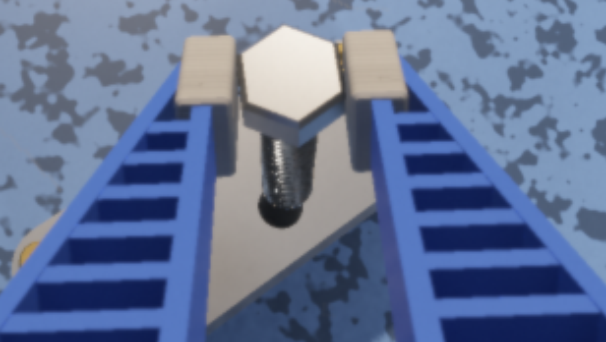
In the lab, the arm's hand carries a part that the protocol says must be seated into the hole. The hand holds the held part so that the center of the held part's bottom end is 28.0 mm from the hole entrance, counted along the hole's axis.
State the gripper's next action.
Swing the part's tail end 9° to the right and 4° toward the bottom of the picture, pivoting on its tip. Shift the part 3.8 mm to the right and 4.4 mm toward the top of the picture. Then slide it straight in.

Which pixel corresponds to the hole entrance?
[280, 206]

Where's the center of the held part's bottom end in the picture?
[287, 185]

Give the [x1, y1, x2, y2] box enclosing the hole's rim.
[257, 184, 303, 228]

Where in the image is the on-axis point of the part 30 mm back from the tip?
[290, 103]

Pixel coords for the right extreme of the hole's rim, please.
[303, 207]

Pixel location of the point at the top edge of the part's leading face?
[287, 161]

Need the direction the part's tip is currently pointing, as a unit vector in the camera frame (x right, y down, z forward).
[-0.01, 0.44, 0.90]

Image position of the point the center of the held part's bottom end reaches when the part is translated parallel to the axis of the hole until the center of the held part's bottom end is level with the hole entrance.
[259, 229]

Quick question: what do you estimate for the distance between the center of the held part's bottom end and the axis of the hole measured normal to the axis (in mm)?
5.8 mm
